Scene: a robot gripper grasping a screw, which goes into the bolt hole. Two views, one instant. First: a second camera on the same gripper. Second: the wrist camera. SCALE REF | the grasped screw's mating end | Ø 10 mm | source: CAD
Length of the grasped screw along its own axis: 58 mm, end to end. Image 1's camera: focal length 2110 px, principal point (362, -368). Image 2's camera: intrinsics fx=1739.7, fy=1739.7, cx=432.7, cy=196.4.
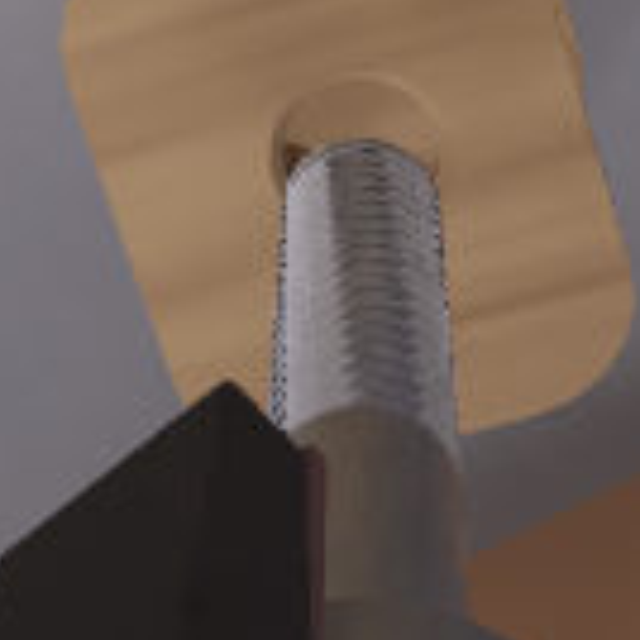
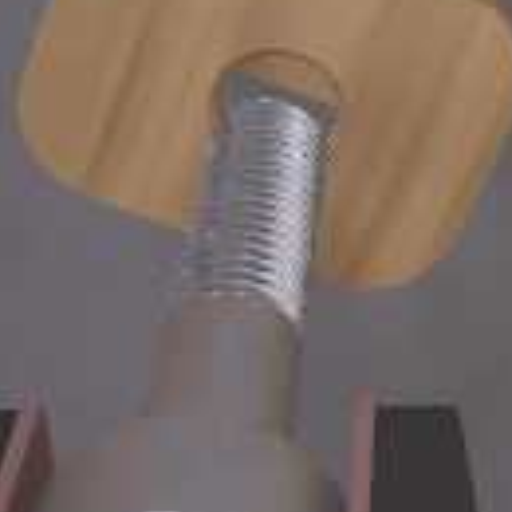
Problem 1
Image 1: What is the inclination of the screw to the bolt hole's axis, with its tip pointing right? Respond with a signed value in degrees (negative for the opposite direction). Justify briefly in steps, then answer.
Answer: Tip at (362, 207)
30 mm back along its center line: (361, 514)
If it were straight, that would be at (360, 512)
The difference has a component of 1.7 px right
At about 20.92 px/mm, that's 1.7 / 20.92 = 0.1 mm
Its tail end leans asin(0.1 / 30) = 0° that way
=> 0
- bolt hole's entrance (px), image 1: (361, 157)
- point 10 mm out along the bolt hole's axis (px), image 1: (361, 234)
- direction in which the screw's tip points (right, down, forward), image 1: [0.00, -0.22, 0.97]
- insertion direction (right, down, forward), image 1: [0.00, -0.22, 0.98]
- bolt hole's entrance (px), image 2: (277, 112)
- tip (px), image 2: (269, 147)
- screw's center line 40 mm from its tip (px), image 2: (212, 453)
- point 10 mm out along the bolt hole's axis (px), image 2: (267, 169)
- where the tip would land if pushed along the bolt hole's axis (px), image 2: (275, 111)
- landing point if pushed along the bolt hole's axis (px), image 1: (362, 159)

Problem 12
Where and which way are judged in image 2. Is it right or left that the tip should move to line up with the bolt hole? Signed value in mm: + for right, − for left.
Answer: 0.1
